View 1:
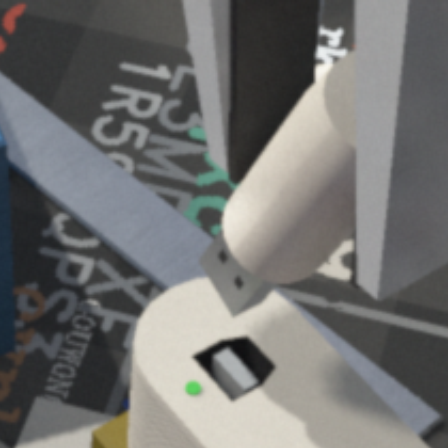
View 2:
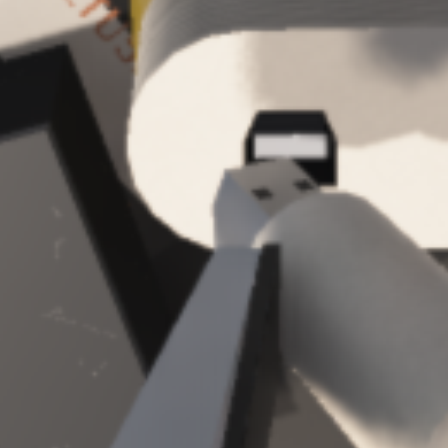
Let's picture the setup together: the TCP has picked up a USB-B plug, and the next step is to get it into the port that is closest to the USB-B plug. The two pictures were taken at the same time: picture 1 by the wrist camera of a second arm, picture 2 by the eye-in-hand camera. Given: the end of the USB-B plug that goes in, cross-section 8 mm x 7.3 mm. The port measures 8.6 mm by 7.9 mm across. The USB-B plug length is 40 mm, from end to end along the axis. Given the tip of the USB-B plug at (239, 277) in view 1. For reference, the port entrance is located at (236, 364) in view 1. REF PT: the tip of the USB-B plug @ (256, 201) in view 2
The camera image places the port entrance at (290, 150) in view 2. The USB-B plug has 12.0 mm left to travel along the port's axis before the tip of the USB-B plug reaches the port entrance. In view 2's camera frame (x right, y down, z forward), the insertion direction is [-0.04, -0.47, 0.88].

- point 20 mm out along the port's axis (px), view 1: (253, 252)
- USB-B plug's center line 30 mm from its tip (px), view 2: (427, 381)
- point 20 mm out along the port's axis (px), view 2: (299, 264)
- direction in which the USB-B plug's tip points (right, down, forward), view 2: [-0.40, -0.39, 0.83]
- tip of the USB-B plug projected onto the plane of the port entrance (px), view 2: (253, 137)
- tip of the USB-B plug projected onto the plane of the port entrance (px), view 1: (229, 343)
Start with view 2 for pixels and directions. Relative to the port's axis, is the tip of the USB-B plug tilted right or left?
left
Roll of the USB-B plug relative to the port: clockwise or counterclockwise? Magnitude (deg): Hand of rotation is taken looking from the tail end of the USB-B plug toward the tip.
0°
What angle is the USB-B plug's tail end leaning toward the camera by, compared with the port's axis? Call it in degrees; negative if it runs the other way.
+1
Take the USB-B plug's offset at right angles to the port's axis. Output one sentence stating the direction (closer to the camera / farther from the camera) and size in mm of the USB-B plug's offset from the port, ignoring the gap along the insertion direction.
The USB-B plug is 1 mm closer to the camera.
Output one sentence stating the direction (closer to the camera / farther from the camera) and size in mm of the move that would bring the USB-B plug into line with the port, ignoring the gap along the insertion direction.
Move it 1 mm farther from the camera.
